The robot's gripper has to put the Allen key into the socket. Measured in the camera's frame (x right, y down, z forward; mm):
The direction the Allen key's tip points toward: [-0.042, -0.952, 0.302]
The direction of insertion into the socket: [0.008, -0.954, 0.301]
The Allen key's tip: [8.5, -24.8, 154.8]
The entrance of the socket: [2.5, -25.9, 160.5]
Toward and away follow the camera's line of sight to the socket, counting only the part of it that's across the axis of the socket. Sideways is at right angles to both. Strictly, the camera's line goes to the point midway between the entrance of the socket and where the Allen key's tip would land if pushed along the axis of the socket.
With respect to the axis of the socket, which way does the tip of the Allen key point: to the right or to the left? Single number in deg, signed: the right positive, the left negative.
-3
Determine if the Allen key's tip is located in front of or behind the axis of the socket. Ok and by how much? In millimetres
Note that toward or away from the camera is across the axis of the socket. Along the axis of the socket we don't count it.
In front, 5 mm
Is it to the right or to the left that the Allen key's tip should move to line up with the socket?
Left
